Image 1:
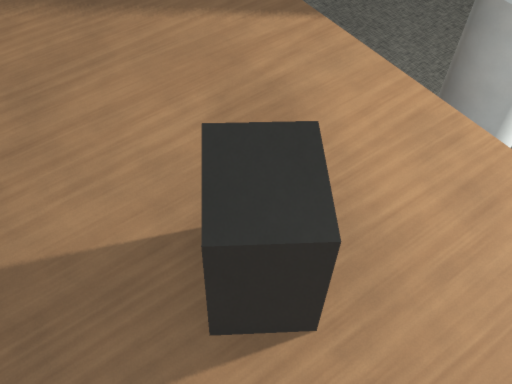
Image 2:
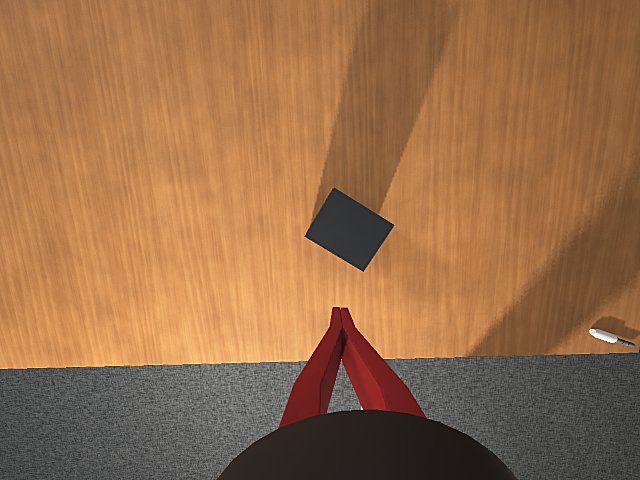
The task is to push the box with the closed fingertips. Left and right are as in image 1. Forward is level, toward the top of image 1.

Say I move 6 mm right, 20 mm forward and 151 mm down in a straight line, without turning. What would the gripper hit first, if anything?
Nothing
